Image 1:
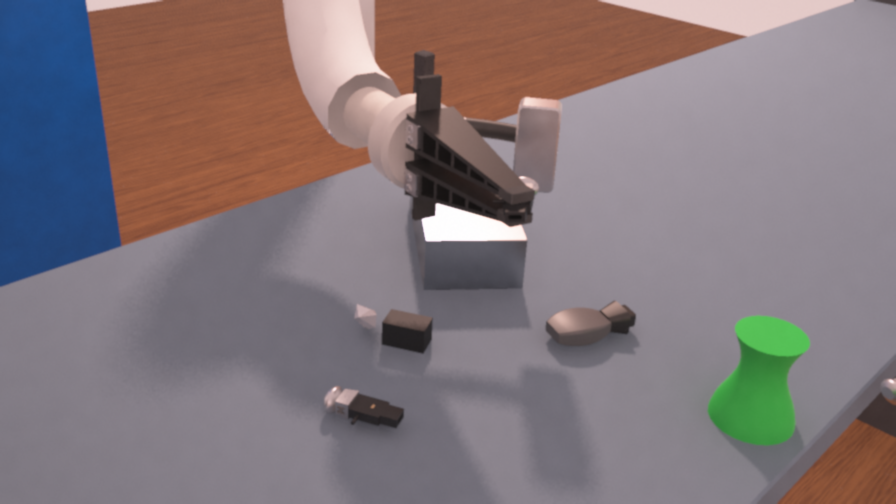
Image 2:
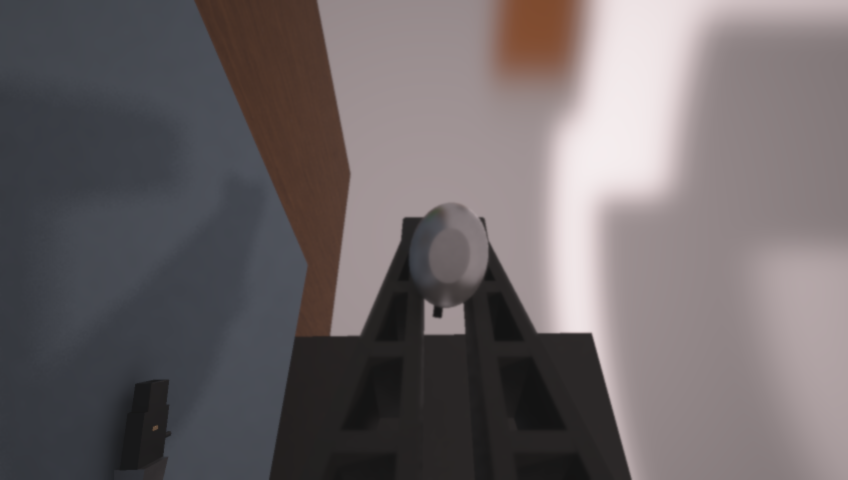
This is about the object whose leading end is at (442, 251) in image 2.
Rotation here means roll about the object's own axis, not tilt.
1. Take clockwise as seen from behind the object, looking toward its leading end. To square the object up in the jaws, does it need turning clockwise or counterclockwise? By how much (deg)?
7 degrees counterclockwise
